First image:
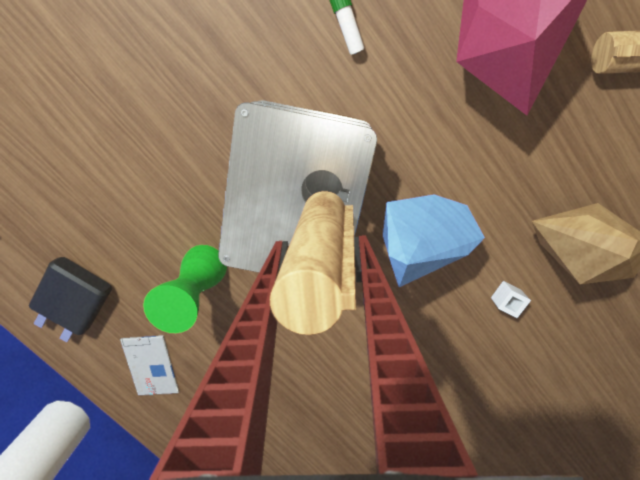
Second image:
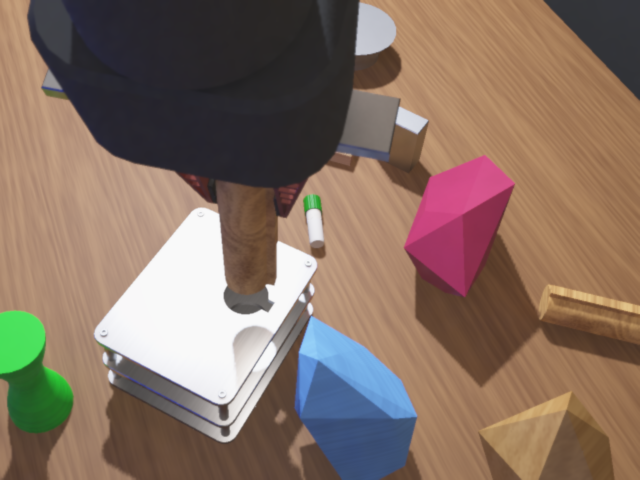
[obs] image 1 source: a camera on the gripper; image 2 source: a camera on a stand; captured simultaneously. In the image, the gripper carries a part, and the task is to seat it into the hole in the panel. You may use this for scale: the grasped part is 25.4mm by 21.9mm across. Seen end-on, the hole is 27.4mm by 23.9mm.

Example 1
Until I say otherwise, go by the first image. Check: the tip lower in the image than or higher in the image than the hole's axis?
lower
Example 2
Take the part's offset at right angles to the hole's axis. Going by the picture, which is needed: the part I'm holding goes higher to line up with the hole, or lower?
higher
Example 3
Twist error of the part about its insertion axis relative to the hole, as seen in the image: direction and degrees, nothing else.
counterclockwise 16°
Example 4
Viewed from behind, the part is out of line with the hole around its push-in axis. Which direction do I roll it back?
Clockwise
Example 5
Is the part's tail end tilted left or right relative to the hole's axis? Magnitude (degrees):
left, 1°
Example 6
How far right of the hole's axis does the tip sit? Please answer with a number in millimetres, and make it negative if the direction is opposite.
3
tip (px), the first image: (324, 211)
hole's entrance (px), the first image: (322, 190)
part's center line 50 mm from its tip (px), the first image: (317, 247)
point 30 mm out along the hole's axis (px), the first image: (319, 204)
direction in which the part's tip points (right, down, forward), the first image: [0.07, -0.35, 0.94]
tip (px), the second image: (247, 276)
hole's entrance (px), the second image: (246, 295)
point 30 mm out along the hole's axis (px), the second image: (245, 261)
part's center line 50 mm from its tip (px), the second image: (243, 210)
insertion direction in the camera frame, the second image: [-0.07, 0.61, 0.79]
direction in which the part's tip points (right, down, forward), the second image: [-0.05, 0.61, 0.79]
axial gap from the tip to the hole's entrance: 26 mm
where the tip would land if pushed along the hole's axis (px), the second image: (247, 304)
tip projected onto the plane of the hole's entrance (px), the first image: (326, 199)
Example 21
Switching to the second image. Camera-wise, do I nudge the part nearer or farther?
farther
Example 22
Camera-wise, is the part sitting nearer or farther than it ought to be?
nearer
